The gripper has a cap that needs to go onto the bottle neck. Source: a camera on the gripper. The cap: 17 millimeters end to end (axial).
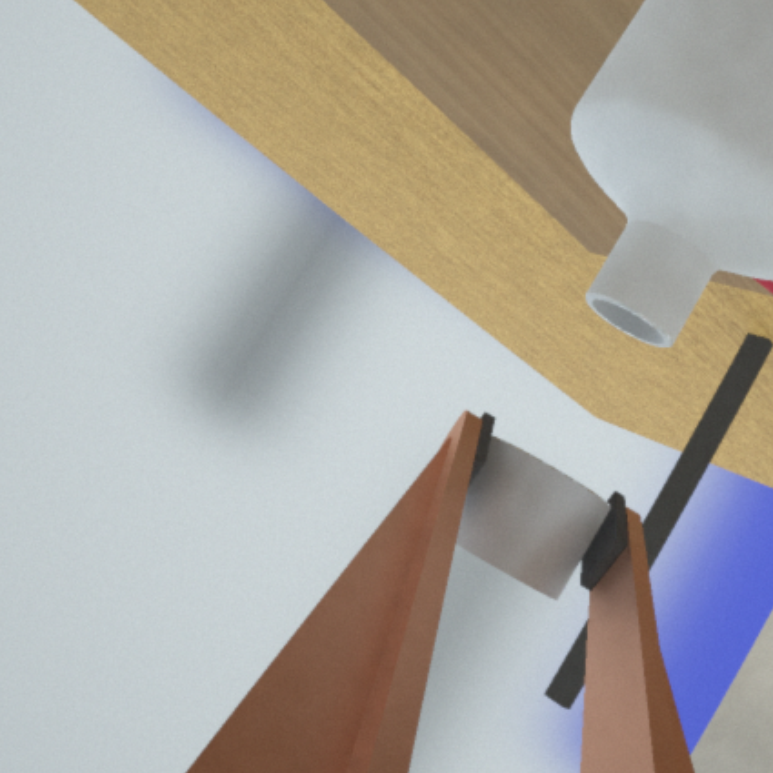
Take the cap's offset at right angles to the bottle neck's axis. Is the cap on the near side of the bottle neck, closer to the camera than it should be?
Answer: Yes
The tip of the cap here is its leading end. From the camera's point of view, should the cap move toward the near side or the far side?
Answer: Toward the far side.
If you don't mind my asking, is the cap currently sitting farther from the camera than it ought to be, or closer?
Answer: closer
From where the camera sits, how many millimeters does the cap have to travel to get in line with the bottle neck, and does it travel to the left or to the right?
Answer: 1 mm, to the left
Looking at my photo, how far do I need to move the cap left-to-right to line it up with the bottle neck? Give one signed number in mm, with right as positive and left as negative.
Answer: -1 mm
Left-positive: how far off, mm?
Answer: -1 mm
